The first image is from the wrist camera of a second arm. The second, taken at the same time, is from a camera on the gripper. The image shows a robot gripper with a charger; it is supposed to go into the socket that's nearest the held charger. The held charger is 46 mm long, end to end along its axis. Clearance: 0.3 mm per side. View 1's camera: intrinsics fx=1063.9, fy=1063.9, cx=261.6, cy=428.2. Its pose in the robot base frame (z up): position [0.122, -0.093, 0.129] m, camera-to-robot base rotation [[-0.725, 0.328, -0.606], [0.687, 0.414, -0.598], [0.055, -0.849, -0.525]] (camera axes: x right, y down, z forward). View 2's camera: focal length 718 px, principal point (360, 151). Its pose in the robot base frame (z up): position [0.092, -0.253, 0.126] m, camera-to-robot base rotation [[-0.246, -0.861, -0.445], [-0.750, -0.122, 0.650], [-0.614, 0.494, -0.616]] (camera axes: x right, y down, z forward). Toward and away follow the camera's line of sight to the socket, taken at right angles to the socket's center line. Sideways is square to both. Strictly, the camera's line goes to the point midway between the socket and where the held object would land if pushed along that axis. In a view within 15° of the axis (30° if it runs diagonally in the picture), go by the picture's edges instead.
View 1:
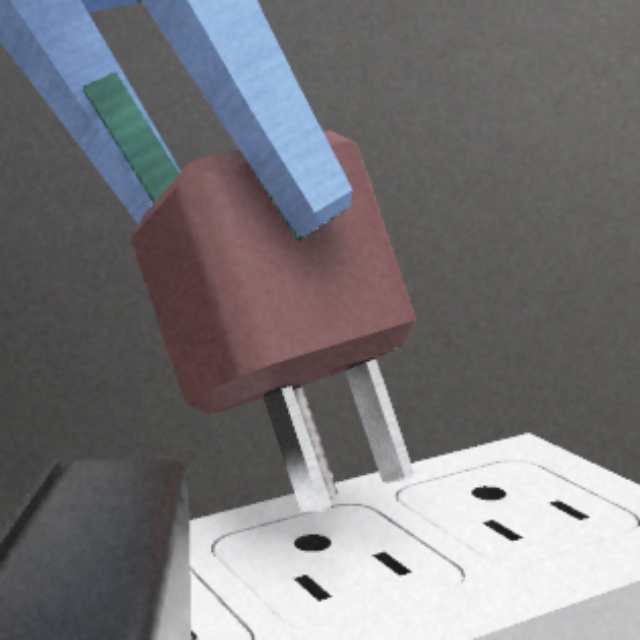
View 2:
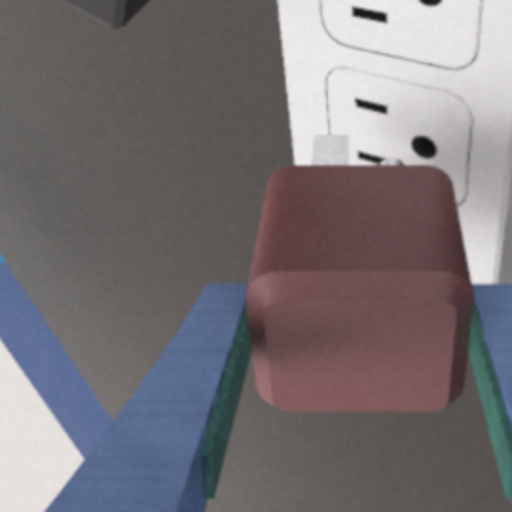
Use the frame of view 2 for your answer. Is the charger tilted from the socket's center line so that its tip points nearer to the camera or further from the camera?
Further
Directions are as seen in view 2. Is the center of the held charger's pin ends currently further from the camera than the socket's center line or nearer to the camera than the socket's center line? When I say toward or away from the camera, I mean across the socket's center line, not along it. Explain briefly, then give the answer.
View 2: tip at (360, 166), socket at (395, 139)
View 1: tip at (341, 498), socket at (333, 559)
Let g be the gap along the axis, d the offset away from view 2's camera, and s the offset to the right in view 2
s ≈ -2.2 mm
In view 2 it looks 8.0 mm out along the axis: 0.68 g + 0.73 d + 0.01 s = 8.0
In view 1 it looks 1.2 mm across the axis (right is positive): 1.0 d - 0.02 s = 1.2
Solving: g = 10.6 mm, d = 1.2 mm
Answer: Further
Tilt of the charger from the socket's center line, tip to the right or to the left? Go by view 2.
Left
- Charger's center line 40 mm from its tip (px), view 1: (246, 217)
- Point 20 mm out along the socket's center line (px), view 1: (331, 427)
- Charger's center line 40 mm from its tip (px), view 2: (360, 327)
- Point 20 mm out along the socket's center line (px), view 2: (348, 202)
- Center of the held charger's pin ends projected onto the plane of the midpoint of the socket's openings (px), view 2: (384, 136)
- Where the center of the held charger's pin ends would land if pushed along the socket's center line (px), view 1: (342, 567)
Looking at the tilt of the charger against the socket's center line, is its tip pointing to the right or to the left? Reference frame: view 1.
Right
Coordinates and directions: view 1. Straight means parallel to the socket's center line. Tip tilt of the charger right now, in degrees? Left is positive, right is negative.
-18°
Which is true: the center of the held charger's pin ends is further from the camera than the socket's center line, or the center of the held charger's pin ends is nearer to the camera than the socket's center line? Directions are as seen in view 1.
Nearer
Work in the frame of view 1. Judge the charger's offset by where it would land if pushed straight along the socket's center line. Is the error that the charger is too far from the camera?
No
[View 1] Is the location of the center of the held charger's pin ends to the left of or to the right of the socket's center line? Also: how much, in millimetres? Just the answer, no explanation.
Right, 1.2 mm
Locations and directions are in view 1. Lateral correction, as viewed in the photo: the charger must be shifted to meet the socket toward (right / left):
Left
